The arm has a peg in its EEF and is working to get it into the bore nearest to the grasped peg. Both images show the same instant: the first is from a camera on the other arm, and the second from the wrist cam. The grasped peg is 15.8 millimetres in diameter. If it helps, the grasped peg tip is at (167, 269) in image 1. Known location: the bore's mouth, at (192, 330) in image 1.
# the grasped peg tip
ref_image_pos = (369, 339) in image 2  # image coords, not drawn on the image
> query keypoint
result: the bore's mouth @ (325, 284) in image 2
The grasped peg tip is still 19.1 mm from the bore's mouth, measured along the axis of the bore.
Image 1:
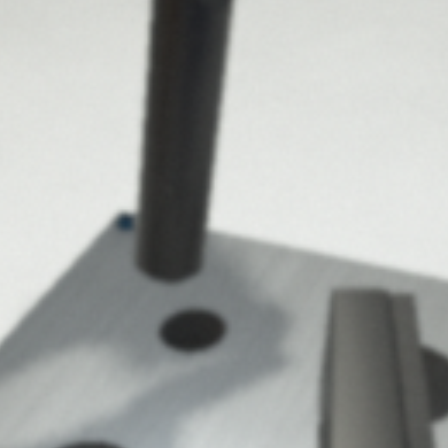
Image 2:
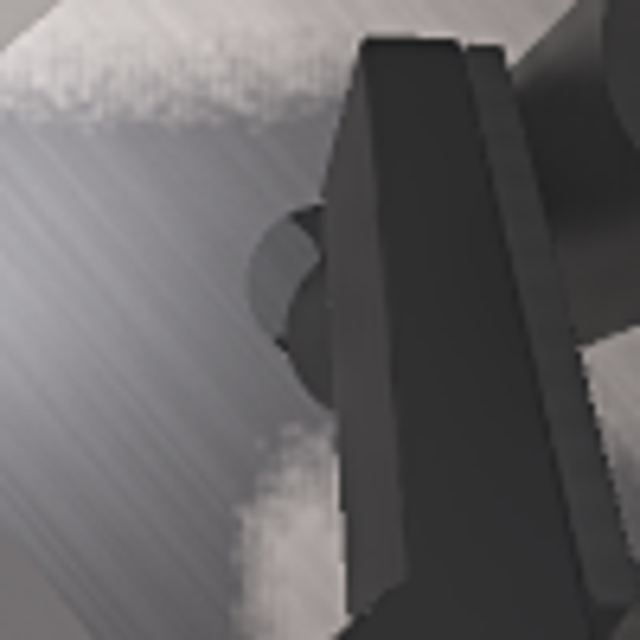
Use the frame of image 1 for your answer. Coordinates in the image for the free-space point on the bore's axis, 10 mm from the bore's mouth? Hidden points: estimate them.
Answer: (189, 296)
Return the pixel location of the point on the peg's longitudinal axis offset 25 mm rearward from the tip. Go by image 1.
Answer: (177, 165)
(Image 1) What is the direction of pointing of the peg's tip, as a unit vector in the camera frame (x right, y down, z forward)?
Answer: [-0.10, 0.82, 0.57]
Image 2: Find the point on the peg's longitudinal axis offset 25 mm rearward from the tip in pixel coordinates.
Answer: (436, 294)
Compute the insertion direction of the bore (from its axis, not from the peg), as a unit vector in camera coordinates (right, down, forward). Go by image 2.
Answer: [0.01, 0.06, 1.00]
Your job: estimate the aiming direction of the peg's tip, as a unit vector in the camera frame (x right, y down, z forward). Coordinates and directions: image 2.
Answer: [0.03, 0.25, 0.97]
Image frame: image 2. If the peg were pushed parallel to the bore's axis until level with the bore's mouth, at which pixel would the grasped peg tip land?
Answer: (325, 328)
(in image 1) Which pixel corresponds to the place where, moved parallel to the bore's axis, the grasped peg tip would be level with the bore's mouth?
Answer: (175, 335)
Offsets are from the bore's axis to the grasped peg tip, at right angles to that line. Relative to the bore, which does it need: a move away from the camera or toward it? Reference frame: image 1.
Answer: away
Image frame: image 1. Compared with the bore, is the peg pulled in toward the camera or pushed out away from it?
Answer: Pulled in
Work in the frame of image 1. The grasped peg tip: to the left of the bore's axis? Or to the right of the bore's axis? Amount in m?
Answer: 0.0041 m left
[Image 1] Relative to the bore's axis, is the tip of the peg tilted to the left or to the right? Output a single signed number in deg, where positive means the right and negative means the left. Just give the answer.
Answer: -10.0
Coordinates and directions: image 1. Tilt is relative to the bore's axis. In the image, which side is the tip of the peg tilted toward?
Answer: Left
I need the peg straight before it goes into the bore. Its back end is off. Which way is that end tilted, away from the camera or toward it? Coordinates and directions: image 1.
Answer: Away from the camera.
